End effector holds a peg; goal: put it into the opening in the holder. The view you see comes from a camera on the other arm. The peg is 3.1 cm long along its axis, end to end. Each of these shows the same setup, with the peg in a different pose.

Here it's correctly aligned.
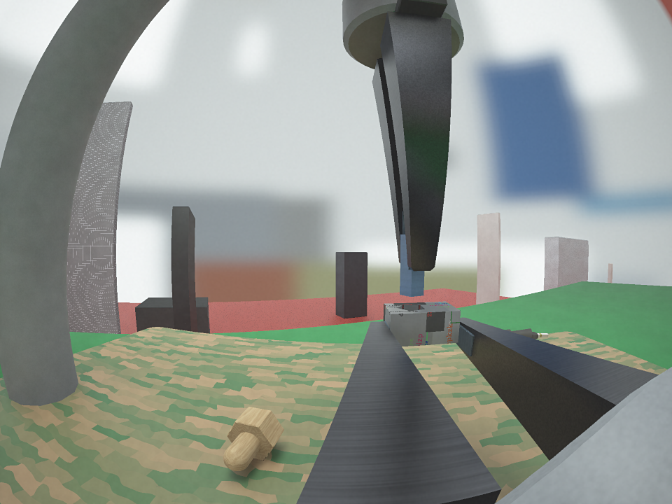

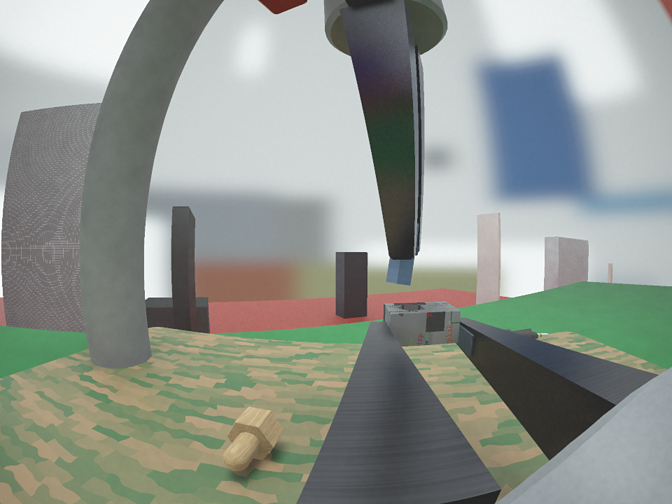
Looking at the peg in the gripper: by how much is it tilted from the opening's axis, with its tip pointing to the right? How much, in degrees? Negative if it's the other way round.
-8

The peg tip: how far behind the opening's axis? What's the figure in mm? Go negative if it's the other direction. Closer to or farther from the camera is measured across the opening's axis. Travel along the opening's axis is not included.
-4.3
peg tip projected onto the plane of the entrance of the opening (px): (397, 309)
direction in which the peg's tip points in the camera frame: [-0.16, 0.99, -0.03]

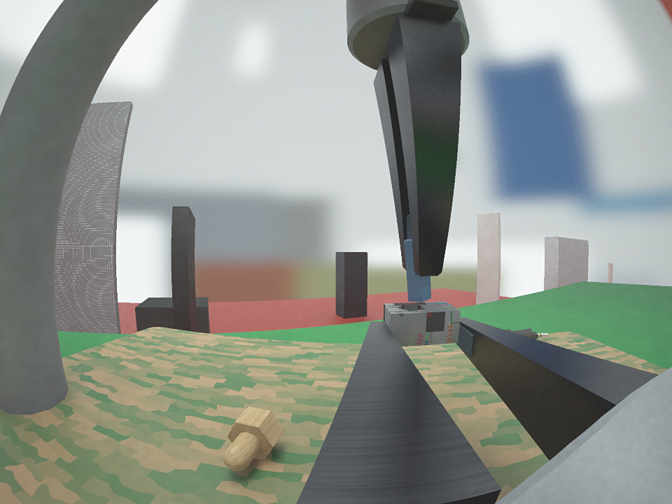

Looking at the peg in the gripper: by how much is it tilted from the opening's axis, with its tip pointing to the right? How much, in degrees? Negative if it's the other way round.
5
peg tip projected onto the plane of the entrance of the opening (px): (418, 307)
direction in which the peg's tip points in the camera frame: [0.11, 0.99, 0.11]

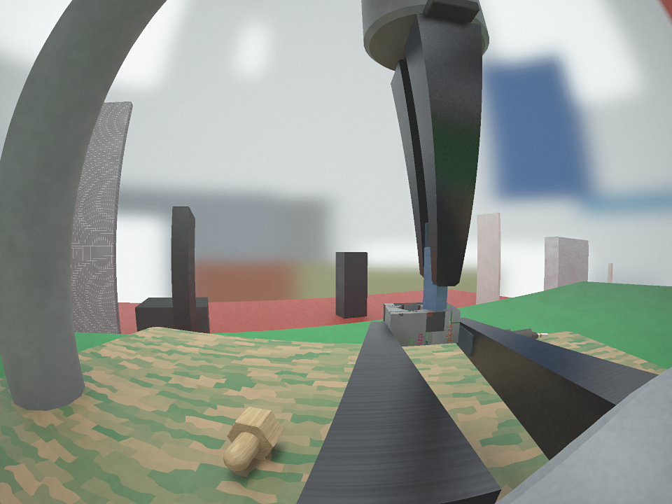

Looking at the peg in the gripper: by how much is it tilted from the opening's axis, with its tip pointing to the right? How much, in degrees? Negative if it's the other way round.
0

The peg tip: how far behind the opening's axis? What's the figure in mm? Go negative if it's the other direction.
-1.3
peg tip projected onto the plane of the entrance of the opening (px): (434, 308)
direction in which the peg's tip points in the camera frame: [0.00, 1.00, 0.05]

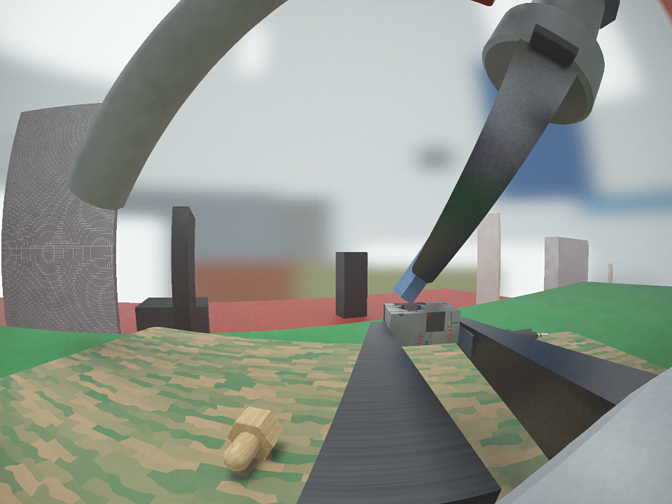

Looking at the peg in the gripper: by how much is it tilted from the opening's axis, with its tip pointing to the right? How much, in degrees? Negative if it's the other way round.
-34

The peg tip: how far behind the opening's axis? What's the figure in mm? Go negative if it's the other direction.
-3.0
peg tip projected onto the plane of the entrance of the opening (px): (402, 308)
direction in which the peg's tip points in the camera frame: [-0.54, 0.82, 0.17]

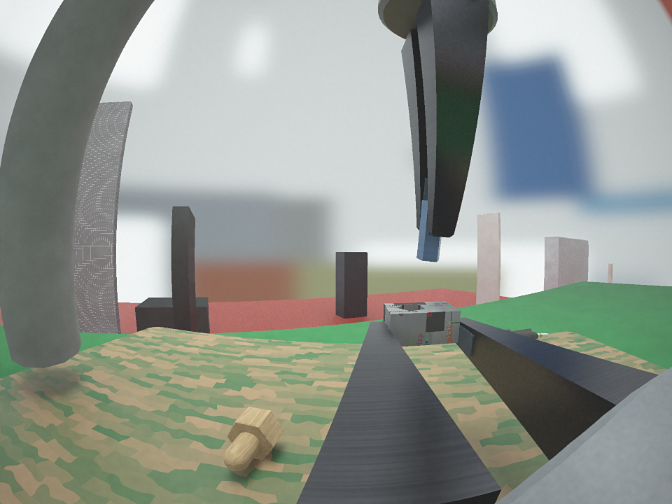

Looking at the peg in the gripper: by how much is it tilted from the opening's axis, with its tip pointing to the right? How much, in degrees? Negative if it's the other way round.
-6

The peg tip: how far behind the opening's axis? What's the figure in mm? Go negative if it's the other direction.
6.5
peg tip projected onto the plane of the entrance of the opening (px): (426, 305)
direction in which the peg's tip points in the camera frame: [-0.07, 0.98, 0.16]

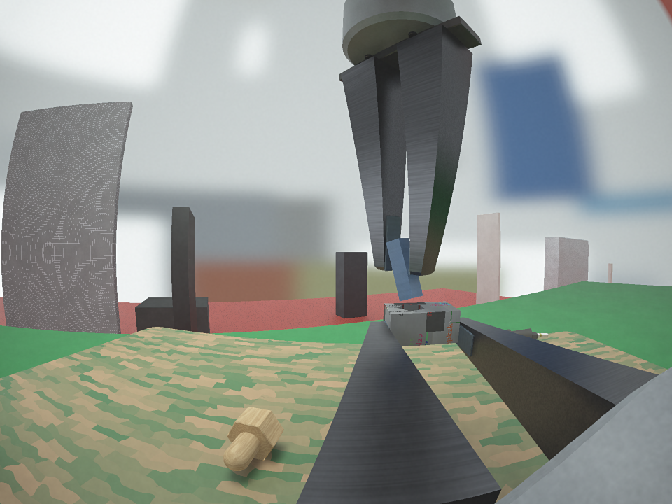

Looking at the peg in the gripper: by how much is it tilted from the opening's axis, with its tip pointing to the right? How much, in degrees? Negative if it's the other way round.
15

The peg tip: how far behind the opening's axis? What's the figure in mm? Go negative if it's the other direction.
-1.8
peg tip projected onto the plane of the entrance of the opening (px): (410, 308)
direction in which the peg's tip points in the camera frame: [0.20, 0.96, -0.21]
